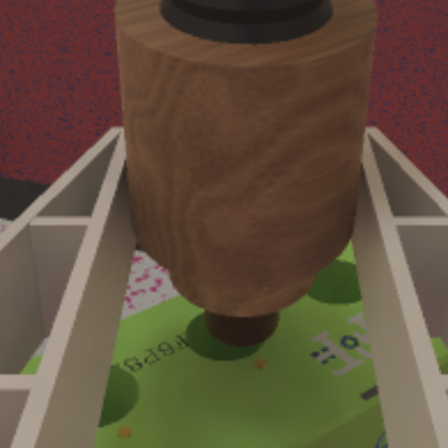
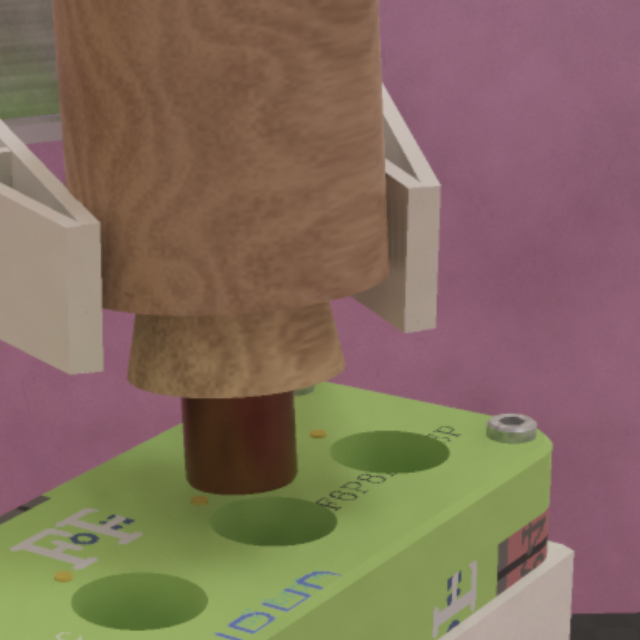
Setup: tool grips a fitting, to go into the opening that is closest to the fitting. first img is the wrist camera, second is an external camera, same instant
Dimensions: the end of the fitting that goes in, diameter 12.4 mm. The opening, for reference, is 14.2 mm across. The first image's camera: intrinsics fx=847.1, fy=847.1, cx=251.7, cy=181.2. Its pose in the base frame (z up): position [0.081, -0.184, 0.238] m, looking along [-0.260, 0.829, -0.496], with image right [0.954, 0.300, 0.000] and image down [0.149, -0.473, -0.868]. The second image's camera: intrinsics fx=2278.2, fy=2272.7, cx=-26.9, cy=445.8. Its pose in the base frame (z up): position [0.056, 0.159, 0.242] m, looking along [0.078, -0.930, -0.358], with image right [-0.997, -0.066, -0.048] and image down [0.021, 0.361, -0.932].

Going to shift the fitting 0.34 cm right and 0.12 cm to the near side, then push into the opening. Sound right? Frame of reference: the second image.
No. Tilt the fitting's top 3° right and 5° to the near side, pivoting on its bottom. Then make that move, and slide it straight in.
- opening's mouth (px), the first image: [225, 333]
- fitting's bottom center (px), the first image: [241, 321]
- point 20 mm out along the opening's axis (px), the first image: [223, 236]
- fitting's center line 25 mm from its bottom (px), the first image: [243, 201]
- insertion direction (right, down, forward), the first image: [0.00, 0.87, 0.50]
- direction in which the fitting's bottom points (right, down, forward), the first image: [-0.02, 0.82, 0.58]
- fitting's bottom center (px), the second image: [241, 479]
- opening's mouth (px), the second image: [273, 520]
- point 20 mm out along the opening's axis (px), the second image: [272, 351]
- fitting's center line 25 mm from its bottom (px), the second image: [229, 259]
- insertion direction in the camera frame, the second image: [0.05, 0.93, 0.36]
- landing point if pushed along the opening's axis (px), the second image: [242, 516]
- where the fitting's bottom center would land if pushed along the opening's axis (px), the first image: [241, 342]
